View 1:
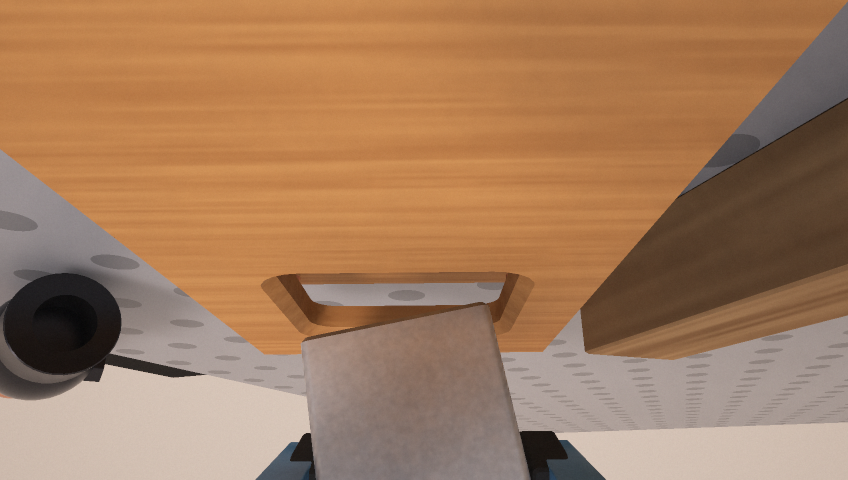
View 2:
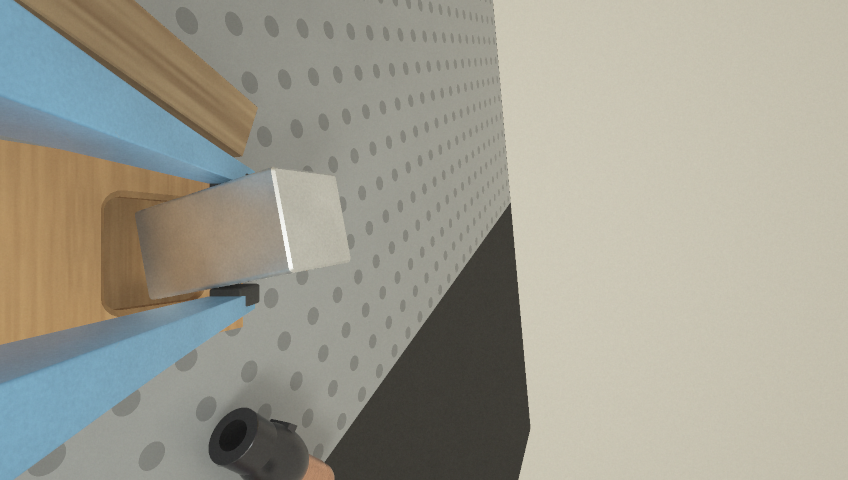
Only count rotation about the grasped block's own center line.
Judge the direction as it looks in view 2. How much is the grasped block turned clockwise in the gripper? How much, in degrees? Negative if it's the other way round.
-3

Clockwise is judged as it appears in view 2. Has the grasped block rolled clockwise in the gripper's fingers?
No

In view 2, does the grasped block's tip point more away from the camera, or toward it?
Away

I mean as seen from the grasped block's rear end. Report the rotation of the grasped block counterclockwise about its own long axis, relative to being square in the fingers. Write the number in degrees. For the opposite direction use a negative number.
3

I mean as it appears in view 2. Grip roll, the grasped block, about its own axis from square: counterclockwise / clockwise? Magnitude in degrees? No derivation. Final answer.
Counterclockwise, 3°
